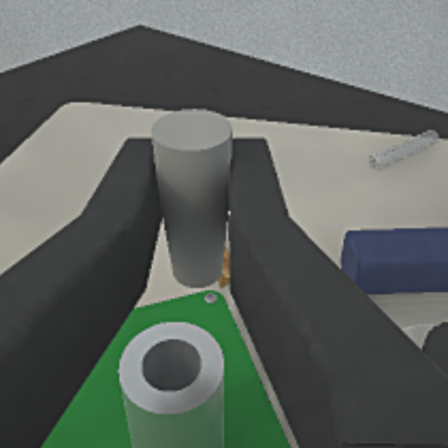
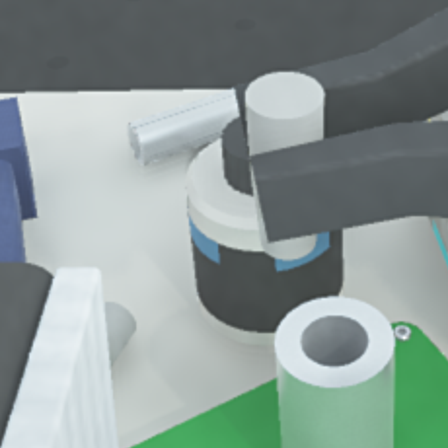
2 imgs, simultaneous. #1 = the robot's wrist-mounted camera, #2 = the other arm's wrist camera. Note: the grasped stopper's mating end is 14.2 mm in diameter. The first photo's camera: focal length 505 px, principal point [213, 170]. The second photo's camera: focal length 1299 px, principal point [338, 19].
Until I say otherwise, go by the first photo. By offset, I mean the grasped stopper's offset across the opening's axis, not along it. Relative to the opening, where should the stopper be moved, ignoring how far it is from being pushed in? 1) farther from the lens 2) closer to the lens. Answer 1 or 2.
2
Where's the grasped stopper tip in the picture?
[197, 269]
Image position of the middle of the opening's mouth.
[171, 364]
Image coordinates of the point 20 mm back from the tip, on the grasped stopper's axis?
[194, 201]
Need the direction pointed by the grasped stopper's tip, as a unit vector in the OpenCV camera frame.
[0.01, 0.82, 0.58]
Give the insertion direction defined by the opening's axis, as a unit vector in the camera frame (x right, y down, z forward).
[0.01, 0.83, 0.56]
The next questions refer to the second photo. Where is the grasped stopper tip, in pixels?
[288, 240]
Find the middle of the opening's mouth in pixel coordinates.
[334, 340]
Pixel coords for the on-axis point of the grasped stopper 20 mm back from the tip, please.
[286, 165]
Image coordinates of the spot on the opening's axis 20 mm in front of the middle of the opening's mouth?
[332, 272]
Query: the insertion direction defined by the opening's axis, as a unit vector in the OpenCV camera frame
[0.02, 0.83, 0.55]
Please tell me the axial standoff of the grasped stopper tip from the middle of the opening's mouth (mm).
25
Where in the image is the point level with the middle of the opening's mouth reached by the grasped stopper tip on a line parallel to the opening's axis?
[293, 324]
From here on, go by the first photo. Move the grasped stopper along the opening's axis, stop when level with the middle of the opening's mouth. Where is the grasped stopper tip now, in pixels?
[200, 337]
